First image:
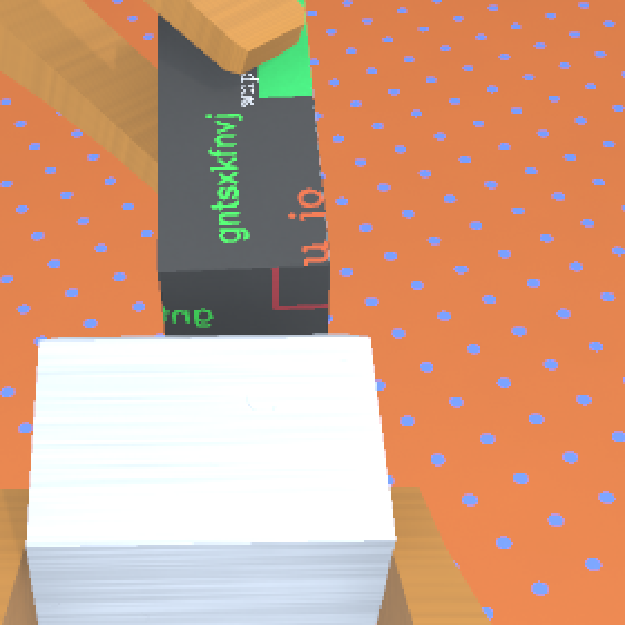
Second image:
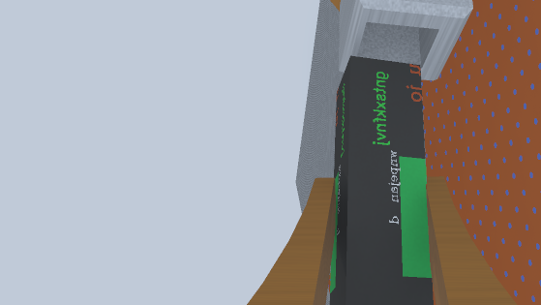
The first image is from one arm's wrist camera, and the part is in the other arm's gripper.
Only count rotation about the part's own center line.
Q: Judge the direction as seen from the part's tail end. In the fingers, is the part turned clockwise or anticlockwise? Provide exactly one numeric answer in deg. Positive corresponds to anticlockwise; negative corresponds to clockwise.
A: -15
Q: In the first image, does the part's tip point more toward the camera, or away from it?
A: Toward
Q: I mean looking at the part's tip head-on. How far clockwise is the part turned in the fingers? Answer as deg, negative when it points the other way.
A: -15
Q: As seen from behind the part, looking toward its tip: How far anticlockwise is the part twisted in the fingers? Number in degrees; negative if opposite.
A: -15
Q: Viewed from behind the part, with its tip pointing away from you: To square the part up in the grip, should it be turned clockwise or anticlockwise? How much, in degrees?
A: Anticlockwise, 15 degrees
